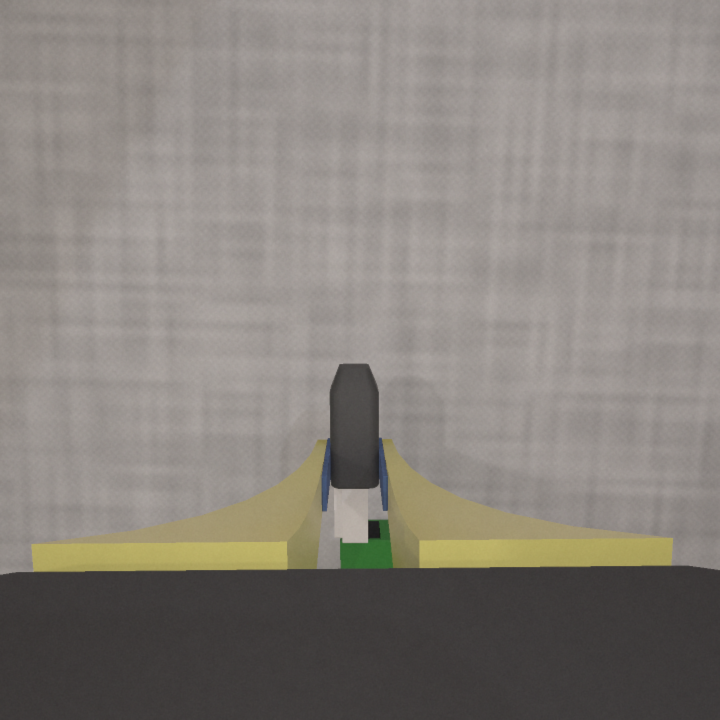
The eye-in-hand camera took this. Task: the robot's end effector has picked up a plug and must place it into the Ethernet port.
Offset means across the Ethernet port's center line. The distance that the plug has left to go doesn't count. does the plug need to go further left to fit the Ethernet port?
no
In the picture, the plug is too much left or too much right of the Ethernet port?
Too much left
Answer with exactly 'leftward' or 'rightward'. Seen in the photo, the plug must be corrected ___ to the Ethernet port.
rightward
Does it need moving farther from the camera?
Yes.
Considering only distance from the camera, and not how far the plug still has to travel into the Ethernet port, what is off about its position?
It is too close to the camera
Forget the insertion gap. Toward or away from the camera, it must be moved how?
Away from the camera
